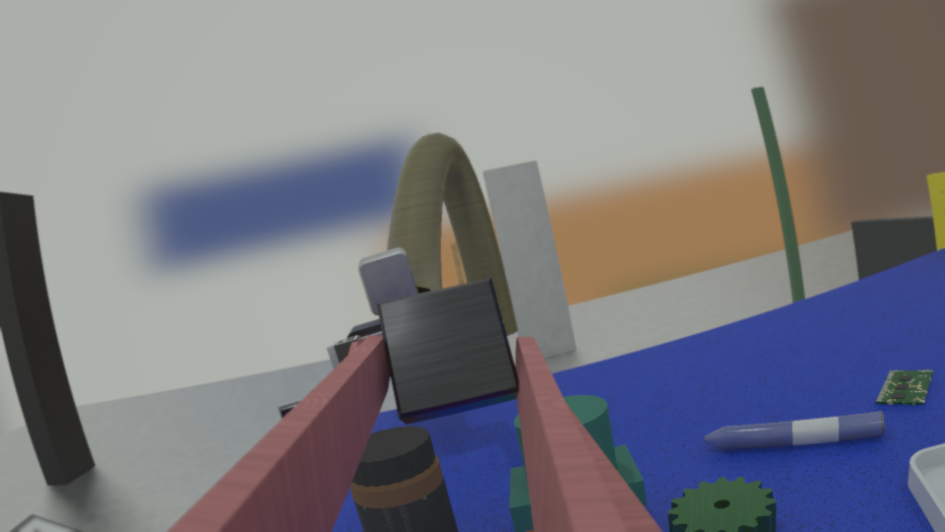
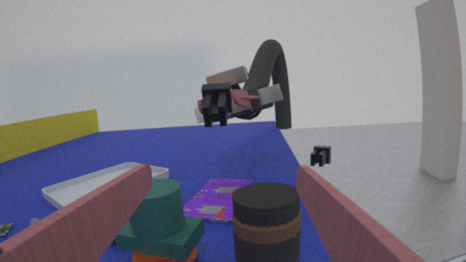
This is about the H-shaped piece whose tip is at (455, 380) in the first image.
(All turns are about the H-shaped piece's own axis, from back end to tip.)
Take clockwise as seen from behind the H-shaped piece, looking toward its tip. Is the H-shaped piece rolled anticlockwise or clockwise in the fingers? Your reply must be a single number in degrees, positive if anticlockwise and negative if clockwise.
14
